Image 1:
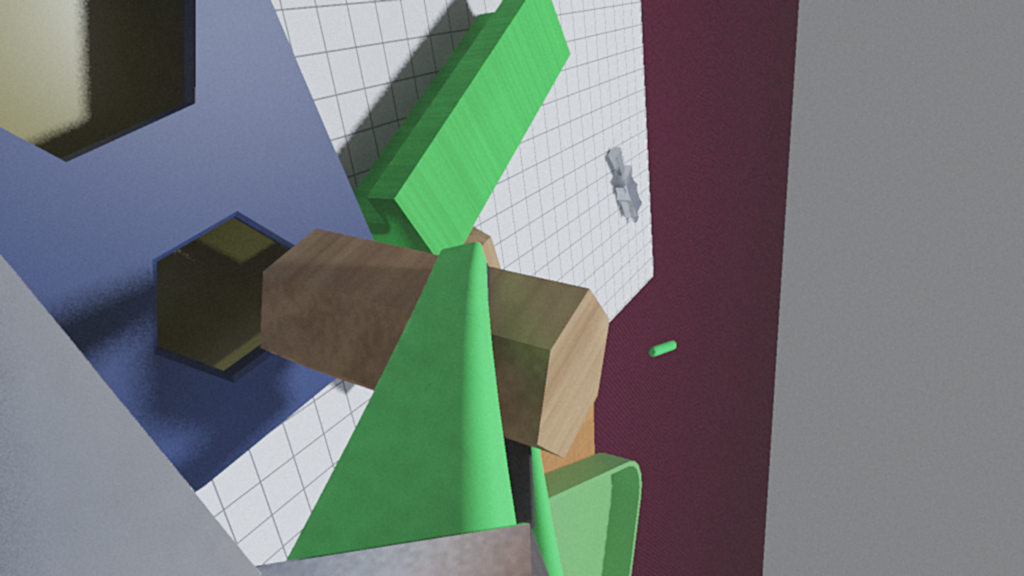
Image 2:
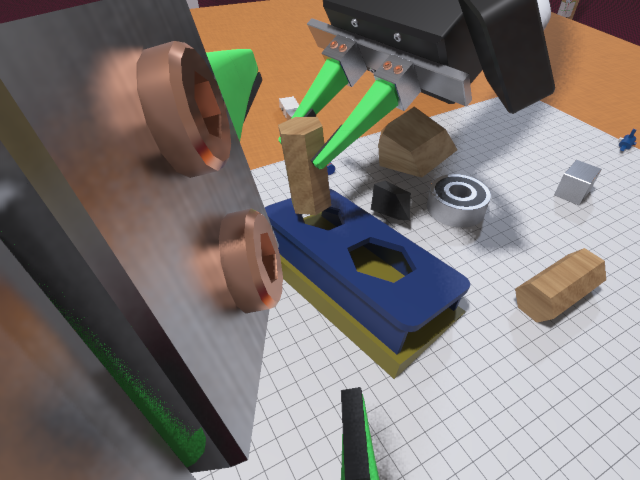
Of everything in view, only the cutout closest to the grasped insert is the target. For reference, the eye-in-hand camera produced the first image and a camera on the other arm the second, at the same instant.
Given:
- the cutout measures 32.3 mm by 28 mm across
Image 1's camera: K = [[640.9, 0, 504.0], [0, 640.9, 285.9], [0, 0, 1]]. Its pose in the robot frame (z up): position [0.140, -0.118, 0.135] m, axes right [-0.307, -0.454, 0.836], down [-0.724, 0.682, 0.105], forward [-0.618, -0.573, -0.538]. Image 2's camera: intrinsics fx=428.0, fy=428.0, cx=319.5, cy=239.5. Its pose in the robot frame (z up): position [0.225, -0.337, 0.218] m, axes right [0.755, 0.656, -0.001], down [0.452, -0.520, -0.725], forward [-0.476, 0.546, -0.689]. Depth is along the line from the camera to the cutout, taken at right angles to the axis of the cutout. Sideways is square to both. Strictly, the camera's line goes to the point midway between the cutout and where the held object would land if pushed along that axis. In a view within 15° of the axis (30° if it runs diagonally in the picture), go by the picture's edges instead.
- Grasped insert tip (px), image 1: (312, 299)
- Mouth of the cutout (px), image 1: (235, 299)
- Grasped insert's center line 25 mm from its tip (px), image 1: (416, 329)
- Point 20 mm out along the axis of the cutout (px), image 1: (288, 325)
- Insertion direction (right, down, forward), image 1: [-0.73, -0.21, 0.65]
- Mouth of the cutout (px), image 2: (322, 216)
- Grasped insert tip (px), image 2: (311, 203)
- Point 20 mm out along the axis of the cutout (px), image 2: (327, 191)
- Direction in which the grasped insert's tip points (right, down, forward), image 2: [0.11, 0.78, 0.62]
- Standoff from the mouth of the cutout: 11.0 mm
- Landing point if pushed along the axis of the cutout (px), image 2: (309, 217)
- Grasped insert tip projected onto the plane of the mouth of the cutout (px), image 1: (283, 287)
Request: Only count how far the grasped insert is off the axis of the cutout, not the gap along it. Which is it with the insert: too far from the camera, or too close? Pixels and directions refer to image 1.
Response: Too far from the camera, 8.1 mm.
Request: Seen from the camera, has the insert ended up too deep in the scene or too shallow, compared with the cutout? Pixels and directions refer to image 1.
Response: Too deep
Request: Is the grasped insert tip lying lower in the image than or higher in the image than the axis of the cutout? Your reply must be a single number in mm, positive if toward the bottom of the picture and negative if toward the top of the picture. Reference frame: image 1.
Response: -6.0
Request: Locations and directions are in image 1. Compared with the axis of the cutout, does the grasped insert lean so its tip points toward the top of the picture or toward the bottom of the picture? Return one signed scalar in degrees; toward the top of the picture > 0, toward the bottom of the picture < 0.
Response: -5.8
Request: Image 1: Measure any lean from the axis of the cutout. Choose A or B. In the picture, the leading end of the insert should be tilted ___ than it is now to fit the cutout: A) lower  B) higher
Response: B
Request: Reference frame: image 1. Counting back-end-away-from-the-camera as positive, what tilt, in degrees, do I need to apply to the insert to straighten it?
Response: -13.2 degrees
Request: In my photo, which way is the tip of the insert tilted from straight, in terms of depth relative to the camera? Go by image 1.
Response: Toward the camera
